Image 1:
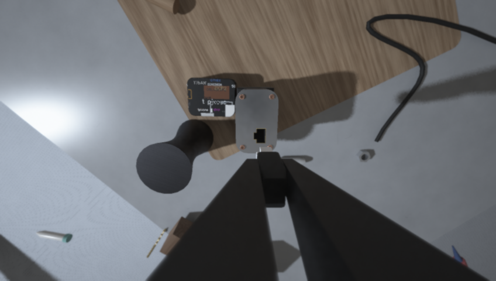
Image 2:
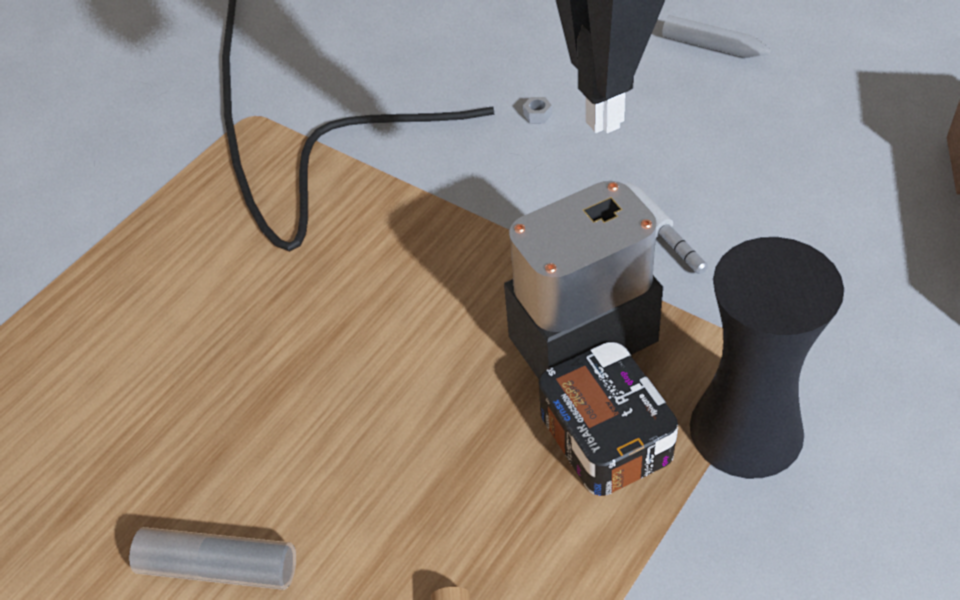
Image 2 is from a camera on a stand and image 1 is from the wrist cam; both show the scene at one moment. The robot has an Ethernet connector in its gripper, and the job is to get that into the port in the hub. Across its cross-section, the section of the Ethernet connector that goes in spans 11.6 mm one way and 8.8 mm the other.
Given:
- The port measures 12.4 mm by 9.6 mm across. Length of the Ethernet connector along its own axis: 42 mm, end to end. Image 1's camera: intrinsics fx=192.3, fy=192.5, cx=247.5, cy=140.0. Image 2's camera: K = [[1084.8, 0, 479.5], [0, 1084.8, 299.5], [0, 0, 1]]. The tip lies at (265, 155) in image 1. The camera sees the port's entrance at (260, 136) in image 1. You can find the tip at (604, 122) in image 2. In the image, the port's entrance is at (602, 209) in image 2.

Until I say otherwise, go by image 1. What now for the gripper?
It's lined up and straight, so slide it straight in.
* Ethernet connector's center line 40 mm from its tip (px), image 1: (273, 191)
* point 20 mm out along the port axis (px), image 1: (262, 143)
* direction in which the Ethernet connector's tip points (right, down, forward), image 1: [0.00, -0.29, 0.96]
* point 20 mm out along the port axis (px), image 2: (603, 172)
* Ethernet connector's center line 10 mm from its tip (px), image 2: (605, 100)
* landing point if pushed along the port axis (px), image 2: (603, 210)
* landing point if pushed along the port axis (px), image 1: (260, 136)

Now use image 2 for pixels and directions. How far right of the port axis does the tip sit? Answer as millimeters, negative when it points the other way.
0.3
